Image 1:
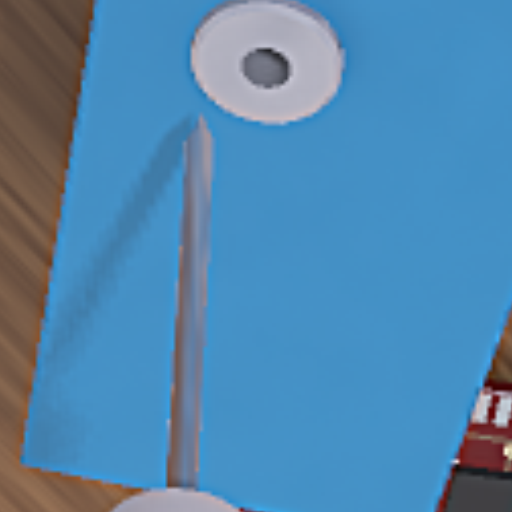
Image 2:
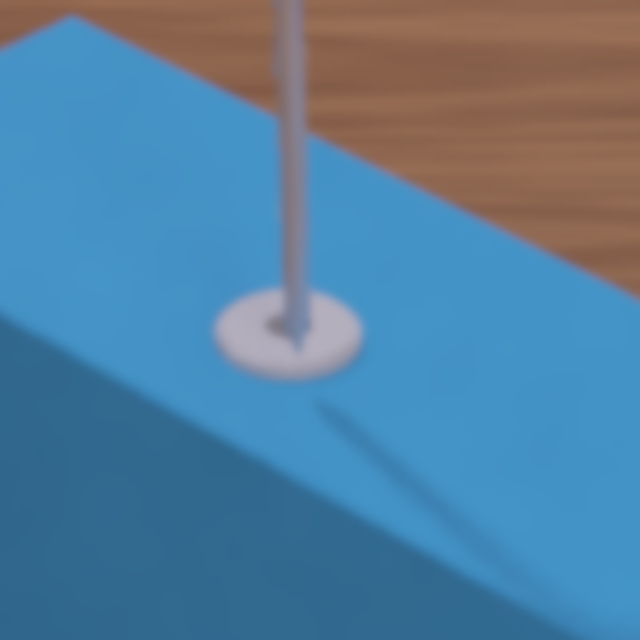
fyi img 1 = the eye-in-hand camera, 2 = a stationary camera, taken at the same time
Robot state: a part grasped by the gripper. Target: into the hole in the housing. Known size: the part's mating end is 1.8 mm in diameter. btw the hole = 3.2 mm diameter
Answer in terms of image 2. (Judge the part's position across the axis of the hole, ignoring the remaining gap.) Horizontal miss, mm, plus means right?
0.7 mm
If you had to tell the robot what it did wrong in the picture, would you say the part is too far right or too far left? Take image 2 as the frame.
I'd say it's too far right.
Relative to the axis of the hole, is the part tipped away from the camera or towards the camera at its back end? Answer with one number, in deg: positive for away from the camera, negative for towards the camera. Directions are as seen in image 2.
7
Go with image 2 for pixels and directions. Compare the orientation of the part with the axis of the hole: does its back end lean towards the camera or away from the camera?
Away
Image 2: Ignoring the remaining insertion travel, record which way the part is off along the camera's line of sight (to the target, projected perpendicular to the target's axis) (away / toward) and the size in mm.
Toward, 5.3 mm
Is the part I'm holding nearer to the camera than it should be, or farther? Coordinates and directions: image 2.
It's nearer than it should be.
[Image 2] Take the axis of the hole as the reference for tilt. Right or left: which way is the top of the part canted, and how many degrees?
Left, 3 degrees
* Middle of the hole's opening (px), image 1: (266, 68)
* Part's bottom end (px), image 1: (201, 117)
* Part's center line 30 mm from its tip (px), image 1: (184, 438)
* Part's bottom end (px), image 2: (298, 355)
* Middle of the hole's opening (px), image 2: (288, 325)
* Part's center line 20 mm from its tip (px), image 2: (290, 65)
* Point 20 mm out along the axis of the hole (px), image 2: (294, 55)
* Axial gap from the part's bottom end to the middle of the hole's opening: 1.1 mm
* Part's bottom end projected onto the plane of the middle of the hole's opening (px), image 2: (298, 369)
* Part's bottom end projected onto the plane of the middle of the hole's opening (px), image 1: (203, 105)
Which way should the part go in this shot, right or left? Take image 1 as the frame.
It should go right.
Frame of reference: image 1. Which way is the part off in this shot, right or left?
It's off to the left.
